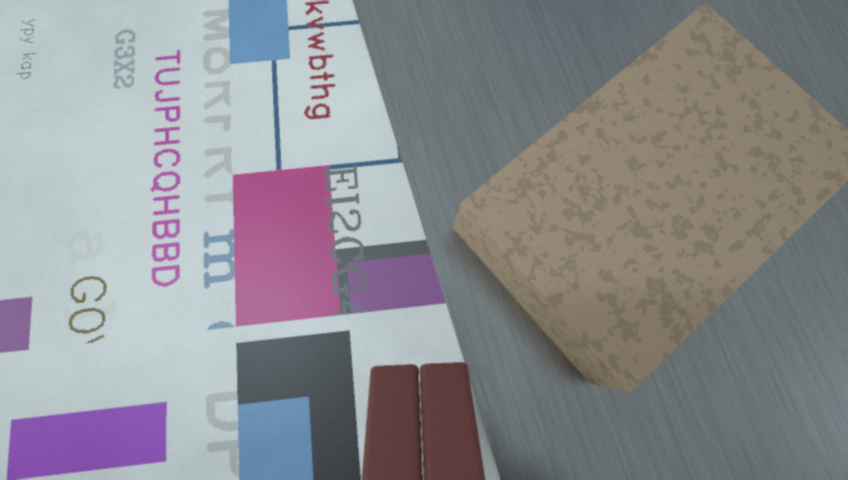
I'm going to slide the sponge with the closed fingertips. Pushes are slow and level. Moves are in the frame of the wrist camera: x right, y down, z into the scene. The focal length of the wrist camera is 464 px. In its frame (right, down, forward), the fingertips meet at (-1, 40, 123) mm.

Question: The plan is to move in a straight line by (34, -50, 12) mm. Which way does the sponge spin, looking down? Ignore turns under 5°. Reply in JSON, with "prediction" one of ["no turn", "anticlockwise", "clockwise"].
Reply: {"prediction": "clockwise"}
